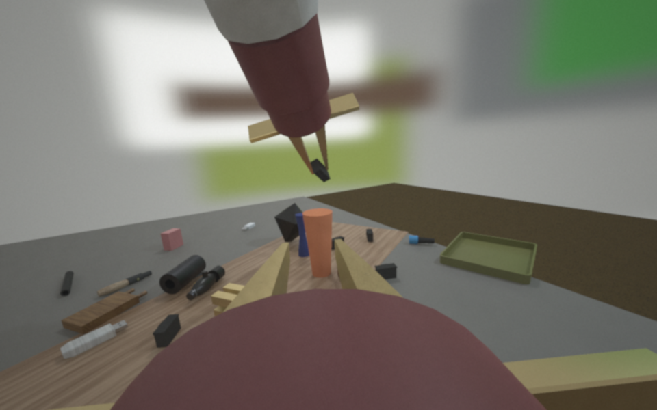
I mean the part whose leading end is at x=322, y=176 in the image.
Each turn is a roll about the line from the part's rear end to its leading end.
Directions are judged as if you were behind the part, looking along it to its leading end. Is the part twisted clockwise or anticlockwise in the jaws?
clockwise
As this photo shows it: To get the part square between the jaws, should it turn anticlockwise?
no
